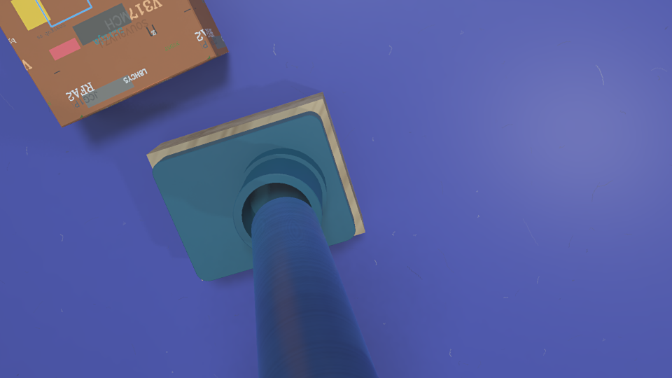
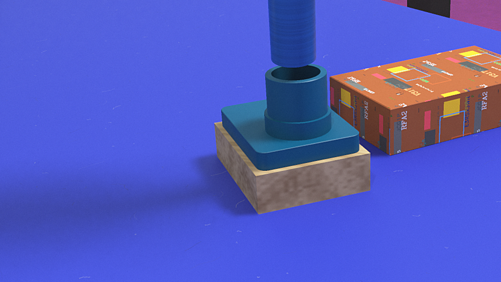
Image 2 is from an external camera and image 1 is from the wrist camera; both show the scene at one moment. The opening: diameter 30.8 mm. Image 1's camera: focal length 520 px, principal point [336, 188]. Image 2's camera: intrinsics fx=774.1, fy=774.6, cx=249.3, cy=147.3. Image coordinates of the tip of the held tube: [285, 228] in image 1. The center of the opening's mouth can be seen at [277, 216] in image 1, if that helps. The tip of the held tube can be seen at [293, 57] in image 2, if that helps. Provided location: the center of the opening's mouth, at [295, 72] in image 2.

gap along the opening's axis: 11 mm
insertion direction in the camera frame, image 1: [-0.02, -0.31, 0.95]
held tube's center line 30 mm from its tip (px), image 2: [292, 11]
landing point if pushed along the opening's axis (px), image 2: [294, 74]
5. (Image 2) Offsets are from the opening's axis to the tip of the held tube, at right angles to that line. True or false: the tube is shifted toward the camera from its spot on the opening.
True
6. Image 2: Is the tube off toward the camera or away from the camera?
toward the camera
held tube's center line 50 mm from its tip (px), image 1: [298, 288]
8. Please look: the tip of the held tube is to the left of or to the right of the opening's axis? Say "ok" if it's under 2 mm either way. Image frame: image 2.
ok
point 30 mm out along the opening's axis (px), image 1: [270, 245]
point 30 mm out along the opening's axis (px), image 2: [293, 25]
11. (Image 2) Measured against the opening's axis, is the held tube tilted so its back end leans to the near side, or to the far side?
near side
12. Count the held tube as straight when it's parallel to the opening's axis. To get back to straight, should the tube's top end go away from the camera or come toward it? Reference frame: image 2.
Away
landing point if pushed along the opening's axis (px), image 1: [287, 219]
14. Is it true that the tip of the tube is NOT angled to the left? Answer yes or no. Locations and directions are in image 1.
no
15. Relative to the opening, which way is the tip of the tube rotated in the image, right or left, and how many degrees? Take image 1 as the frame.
Left, 8.4 degrees
